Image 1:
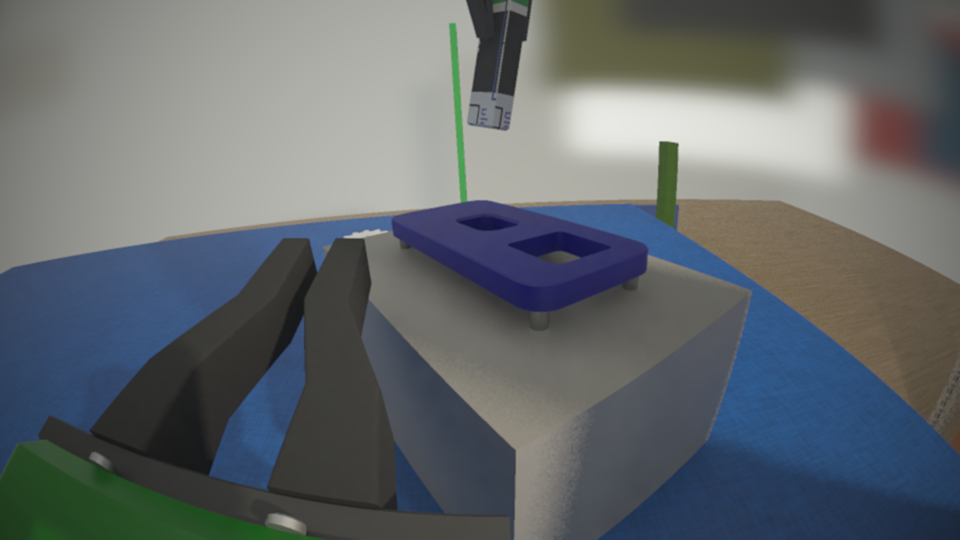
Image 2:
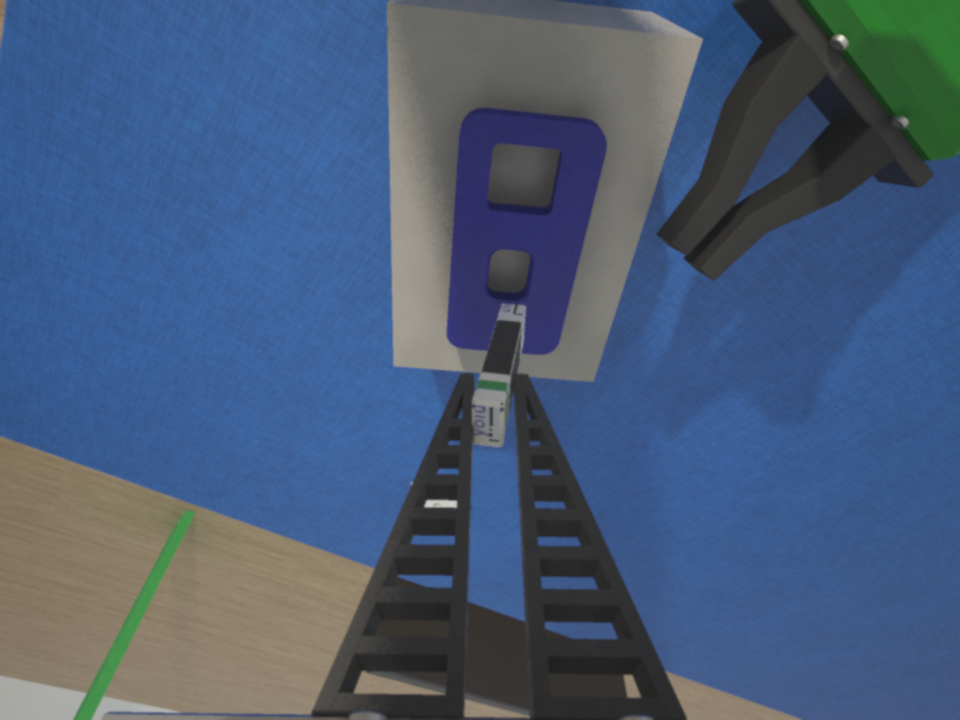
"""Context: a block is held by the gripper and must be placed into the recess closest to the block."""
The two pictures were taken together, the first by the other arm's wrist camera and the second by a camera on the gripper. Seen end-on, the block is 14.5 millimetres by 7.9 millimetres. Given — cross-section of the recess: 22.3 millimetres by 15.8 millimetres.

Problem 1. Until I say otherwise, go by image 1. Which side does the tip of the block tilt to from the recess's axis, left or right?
left

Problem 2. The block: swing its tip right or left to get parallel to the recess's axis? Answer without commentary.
right

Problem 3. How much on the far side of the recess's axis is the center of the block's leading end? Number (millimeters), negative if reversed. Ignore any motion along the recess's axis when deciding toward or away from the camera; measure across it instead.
-2

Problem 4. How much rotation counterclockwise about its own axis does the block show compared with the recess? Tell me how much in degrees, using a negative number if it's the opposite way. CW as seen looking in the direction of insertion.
5

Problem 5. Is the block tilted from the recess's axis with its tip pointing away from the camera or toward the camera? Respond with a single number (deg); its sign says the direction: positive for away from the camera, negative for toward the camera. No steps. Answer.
-1

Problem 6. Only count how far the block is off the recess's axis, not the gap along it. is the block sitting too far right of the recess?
yes

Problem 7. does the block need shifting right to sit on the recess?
no
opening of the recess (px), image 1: (487, 221)
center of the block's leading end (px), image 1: (487, 128)
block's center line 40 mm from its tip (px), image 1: (503, 16)
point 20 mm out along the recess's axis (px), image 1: (484, 166)
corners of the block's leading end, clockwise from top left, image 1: (469, 125), (482, 127), (506, 131), (492, 128)
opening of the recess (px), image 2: (509, 277)
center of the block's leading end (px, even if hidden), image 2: (513, 322)
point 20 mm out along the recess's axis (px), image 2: (510, 306)
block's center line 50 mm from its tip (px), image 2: (489, 418)
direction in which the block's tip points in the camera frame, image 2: [0.17, -0.54, 0.82]
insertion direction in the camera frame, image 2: [0.01, -0.64, 0.77]
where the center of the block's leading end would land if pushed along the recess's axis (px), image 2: (509, 270)
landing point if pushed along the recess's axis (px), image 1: (492, 222)

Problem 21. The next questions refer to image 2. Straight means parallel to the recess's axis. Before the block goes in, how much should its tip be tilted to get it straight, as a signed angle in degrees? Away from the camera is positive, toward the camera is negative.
-7°

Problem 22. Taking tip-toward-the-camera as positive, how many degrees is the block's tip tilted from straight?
-7 degrees

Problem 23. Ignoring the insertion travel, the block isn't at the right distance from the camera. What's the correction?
Move it farther from the camera.

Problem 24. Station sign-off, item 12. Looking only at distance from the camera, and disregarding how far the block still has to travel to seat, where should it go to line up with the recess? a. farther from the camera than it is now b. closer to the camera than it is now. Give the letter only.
a
